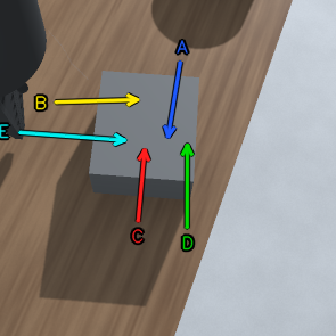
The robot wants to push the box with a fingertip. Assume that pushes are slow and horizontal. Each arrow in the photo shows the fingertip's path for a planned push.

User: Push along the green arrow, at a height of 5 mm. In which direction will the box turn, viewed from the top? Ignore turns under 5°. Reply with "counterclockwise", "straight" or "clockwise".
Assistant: counterclockwise
